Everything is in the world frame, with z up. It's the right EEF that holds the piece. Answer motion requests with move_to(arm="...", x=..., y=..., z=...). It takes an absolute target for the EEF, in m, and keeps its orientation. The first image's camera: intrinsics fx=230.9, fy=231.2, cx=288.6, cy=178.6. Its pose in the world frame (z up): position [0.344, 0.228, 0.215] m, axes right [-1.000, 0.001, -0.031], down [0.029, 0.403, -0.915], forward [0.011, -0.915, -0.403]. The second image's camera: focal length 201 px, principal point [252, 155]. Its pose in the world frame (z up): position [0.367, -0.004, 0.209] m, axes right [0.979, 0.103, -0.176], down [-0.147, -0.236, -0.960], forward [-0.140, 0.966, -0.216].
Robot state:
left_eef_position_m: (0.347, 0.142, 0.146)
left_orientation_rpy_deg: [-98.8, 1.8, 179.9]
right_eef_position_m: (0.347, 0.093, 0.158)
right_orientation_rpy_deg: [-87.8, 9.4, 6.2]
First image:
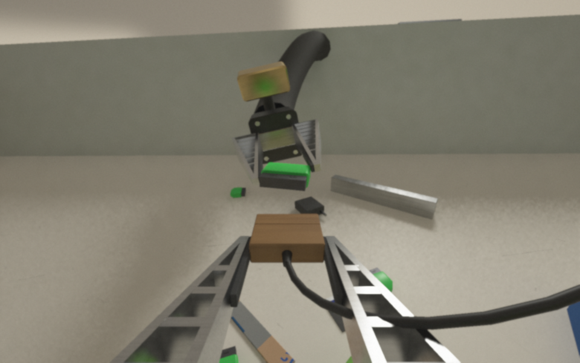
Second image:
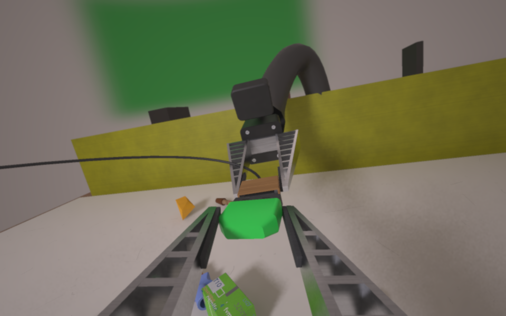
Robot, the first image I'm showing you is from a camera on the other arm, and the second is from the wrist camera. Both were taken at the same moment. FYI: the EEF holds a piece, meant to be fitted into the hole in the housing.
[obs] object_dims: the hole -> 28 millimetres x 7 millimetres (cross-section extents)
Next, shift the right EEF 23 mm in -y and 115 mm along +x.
move_to(arm="right", x=0.462, y=0.070, z=0.158)
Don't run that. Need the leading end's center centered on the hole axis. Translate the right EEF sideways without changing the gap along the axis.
move_to(arm="right", x=0.344, y=0.093, z=0.148)
